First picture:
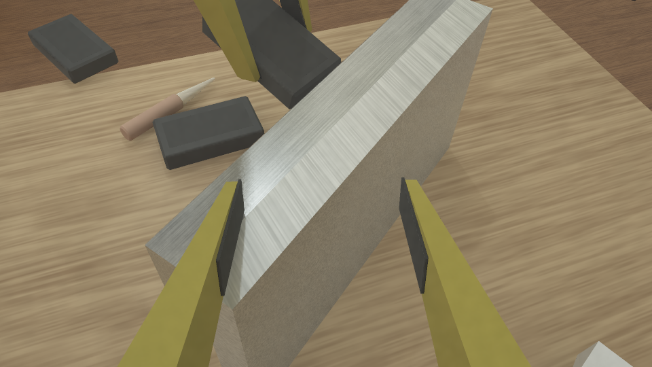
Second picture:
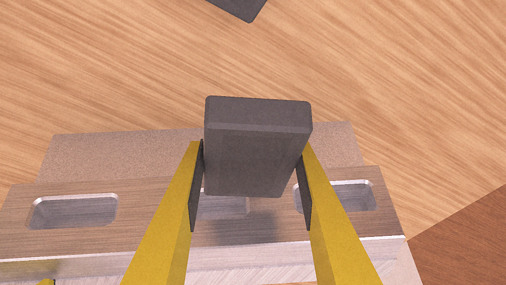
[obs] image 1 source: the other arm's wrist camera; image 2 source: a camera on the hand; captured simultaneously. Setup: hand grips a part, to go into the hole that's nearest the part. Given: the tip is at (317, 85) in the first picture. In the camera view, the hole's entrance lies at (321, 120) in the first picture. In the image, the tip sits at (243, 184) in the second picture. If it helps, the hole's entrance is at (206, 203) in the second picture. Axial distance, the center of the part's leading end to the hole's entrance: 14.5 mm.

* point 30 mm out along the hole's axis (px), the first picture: (268, 94)
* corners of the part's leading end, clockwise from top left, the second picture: (207, 173), (277, 176), (278, 196), (206, 193)
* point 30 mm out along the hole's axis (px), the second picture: (200, 162)
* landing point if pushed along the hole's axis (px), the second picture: (243, 203)
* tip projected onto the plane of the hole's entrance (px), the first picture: (342, 97)
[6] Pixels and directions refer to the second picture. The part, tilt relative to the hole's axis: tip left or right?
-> left
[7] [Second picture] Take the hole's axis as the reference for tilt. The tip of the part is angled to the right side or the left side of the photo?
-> It is angled to the left side.
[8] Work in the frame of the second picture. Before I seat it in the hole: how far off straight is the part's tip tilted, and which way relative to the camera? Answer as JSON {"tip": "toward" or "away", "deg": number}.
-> {"tip": "away", "deg": 16.2}
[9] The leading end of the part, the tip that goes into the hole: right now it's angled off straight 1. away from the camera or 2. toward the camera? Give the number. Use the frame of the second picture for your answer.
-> 1
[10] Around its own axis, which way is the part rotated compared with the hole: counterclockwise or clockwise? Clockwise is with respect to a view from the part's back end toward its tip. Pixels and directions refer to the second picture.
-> clockwise
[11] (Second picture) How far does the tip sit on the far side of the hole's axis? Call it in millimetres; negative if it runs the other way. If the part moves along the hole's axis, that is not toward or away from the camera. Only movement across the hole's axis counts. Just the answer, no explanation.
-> -2.2
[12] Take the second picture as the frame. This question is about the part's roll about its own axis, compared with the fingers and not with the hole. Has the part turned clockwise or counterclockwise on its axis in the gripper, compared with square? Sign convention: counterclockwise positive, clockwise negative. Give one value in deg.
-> -0.6
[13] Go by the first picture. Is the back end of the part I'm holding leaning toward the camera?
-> Yes.
